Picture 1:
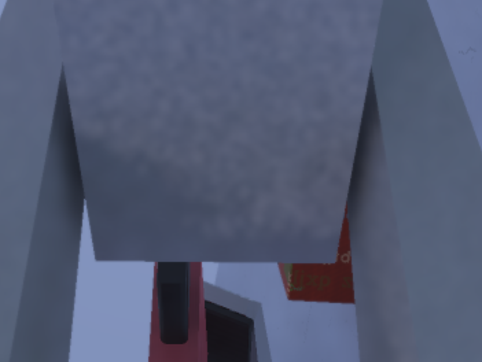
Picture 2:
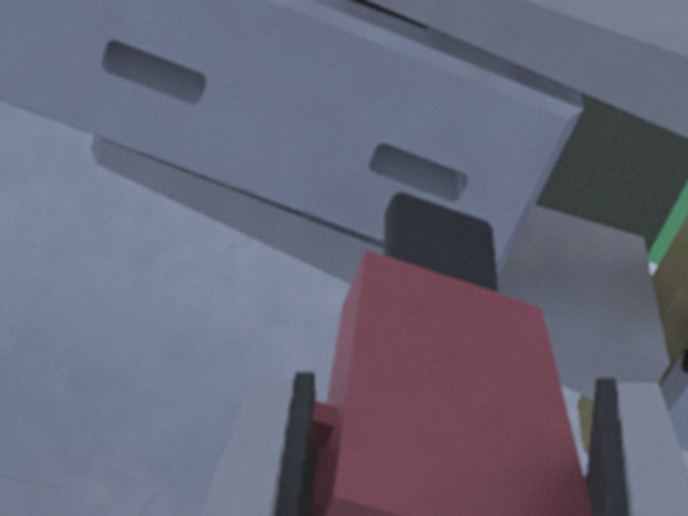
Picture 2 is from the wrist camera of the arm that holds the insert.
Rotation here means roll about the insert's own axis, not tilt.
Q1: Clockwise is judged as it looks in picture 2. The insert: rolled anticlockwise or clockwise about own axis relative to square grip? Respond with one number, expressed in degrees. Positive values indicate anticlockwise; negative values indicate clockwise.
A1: -21.5
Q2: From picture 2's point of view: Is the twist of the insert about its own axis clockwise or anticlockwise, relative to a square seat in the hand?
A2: clockwise
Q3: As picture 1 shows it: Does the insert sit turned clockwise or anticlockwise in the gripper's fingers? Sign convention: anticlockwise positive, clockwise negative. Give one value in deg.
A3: 21.5
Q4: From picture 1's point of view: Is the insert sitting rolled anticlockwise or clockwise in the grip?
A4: anticlockwise
